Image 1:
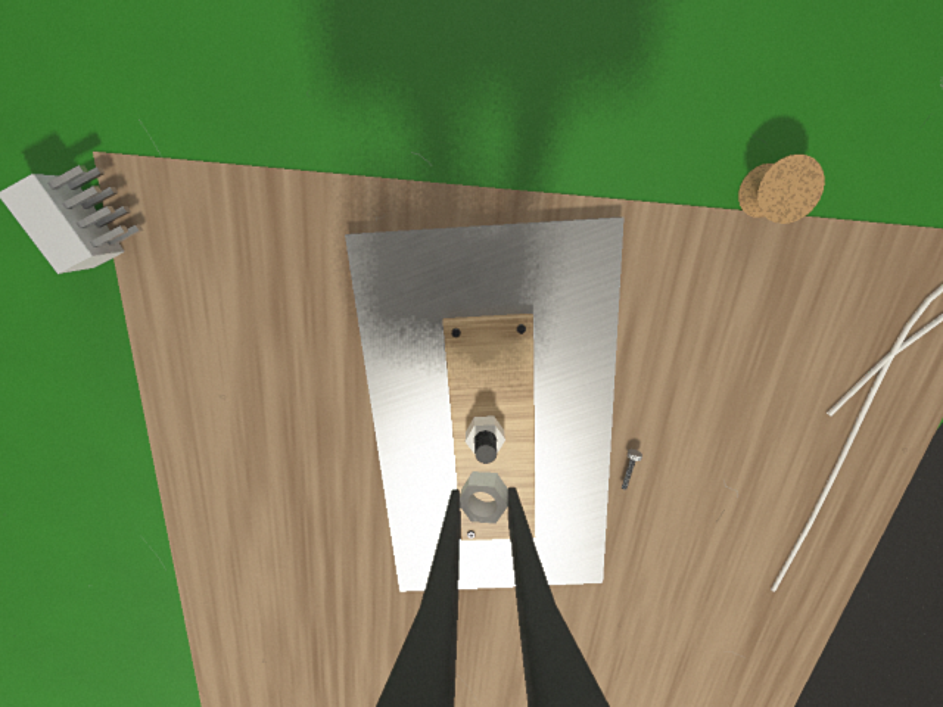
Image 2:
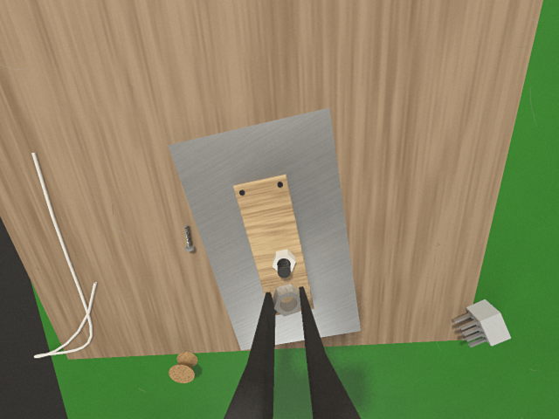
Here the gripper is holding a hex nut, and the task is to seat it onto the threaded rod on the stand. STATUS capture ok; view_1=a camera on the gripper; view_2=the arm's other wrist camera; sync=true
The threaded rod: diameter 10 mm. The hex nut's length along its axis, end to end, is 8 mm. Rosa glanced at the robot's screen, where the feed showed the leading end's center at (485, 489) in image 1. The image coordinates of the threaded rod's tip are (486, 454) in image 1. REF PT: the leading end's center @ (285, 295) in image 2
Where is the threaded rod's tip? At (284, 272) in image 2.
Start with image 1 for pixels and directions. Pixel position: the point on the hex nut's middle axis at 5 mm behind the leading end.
(483, 498)
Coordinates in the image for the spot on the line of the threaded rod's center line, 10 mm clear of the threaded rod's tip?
(486, 468)
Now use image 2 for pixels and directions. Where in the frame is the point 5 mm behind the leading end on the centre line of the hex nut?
(287, 300)
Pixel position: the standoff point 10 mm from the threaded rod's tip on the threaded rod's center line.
(284, 281)
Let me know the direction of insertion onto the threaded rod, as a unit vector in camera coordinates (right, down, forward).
[0.00, -0.34, 0.94]
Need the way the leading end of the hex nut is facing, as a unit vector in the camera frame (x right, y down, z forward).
[-0.17, -0.30, 0.94]
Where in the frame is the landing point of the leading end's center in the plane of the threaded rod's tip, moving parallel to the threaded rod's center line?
(285, 273)
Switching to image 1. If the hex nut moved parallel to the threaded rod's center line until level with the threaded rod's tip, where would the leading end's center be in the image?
(484, 453)
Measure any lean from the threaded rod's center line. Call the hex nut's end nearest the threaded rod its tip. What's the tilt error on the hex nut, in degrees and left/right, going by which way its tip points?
10.4° right
